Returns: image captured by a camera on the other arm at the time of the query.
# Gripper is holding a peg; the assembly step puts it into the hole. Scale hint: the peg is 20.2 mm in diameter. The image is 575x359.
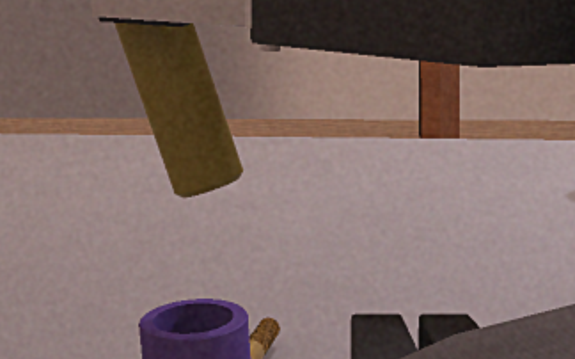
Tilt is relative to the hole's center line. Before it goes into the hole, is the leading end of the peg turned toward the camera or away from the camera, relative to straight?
toward
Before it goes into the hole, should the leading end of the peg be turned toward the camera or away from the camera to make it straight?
away
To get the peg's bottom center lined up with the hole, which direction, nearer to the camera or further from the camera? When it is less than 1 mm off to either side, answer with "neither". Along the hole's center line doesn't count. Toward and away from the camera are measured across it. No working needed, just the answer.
nearer
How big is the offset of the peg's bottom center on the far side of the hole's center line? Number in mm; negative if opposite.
13.6
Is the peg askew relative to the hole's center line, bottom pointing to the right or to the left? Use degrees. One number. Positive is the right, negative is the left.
15
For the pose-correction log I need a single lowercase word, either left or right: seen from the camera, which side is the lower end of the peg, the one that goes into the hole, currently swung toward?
right
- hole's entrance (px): (193, 317)
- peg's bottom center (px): (211, 187)
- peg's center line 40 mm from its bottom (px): (162, 48)
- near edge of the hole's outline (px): (194, 333)
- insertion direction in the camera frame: [0.05, 0.96, 0.26]
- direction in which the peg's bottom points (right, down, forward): [0.31, 0.94, 0.15]
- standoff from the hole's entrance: 32.5 mm
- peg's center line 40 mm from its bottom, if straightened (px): (200, 41)
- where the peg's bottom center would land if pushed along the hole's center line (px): (219, 297)
